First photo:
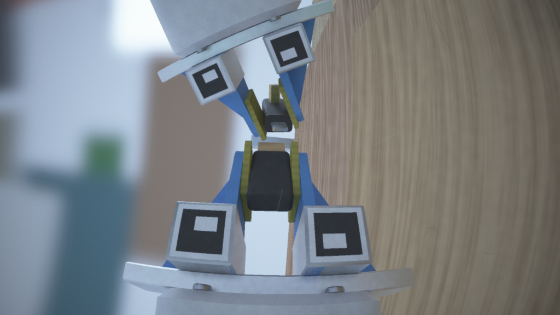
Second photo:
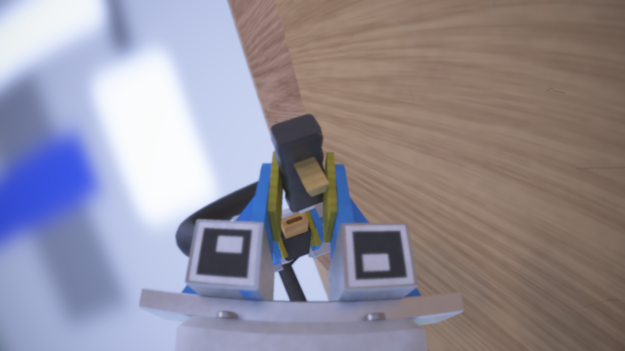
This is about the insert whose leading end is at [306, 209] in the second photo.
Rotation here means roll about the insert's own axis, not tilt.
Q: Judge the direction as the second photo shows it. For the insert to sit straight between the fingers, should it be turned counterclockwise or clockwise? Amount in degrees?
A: Clockwise, 22°
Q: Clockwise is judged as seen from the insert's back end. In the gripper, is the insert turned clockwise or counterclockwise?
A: Counterclockwise
